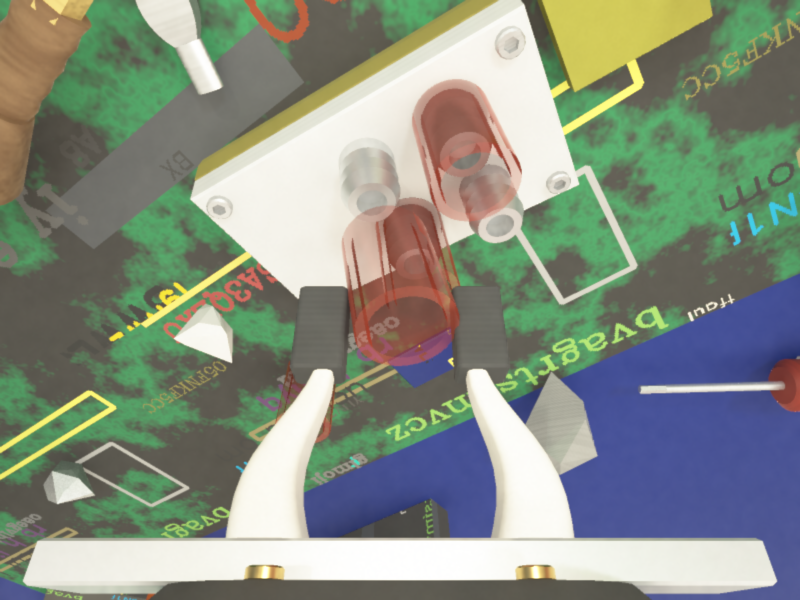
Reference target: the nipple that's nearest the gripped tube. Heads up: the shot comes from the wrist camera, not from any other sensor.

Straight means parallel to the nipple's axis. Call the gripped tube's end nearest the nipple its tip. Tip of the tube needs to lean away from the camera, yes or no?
No
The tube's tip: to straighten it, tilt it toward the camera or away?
Toward, by 7°.
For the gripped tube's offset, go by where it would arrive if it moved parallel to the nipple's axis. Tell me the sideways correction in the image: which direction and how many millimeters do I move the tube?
Left, 1.7 mm
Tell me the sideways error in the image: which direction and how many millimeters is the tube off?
Right, 1.7 mm
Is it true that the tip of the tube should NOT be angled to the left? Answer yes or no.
yes
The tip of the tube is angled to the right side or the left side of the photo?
It is angled to the left side.
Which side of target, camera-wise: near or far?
Far.
